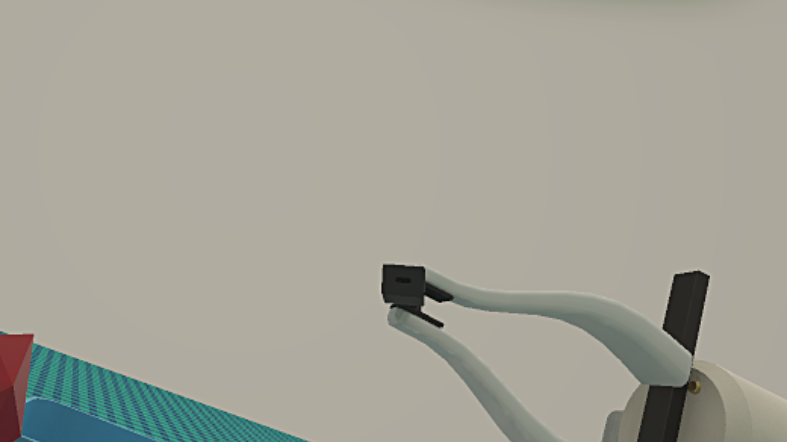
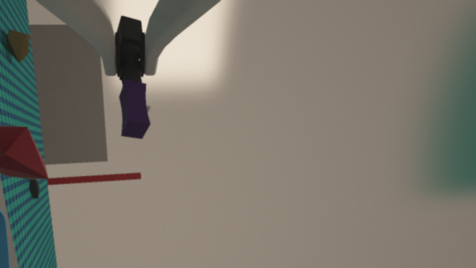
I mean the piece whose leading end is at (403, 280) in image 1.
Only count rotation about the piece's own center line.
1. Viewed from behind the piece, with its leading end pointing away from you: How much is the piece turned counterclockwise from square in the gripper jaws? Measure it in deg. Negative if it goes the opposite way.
-18
